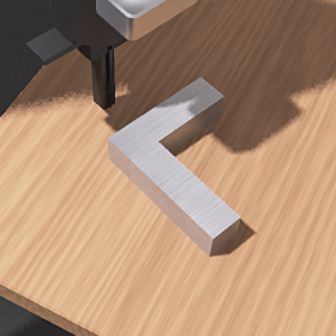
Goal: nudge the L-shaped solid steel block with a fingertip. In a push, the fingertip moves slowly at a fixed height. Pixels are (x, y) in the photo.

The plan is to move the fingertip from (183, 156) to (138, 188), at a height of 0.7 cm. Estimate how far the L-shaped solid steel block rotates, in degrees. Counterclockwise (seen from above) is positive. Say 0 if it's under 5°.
0
